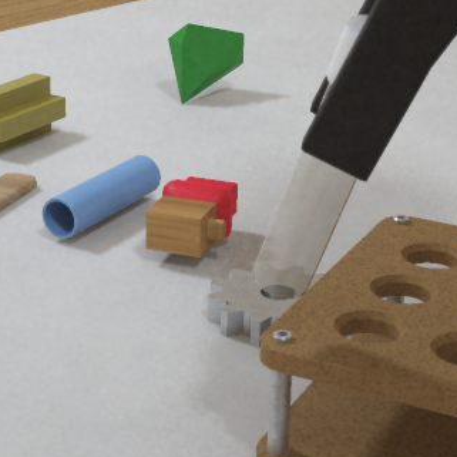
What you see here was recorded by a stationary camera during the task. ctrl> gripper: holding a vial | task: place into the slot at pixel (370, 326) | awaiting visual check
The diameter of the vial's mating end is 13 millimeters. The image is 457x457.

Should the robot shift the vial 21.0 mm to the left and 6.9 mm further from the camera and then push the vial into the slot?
Not yet. That move goes the wrong way. Swing the vial's top 17 deg to the left and 13 deg further from the camera, pivoting on its tip. Move the vial 21.0 mm to the right and 6.9 mm further from the camera. Then push it straight in.
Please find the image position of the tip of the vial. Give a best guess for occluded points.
(279, 281)
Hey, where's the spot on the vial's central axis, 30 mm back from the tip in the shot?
(325, 174)
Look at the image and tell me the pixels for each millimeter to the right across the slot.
4.4
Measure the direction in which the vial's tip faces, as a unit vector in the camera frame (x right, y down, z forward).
[-0.31, 0.78, 0.53]
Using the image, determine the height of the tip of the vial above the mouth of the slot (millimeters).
13.2 mm
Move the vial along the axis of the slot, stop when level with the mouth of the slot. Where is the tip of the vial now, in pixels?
(277, 334)
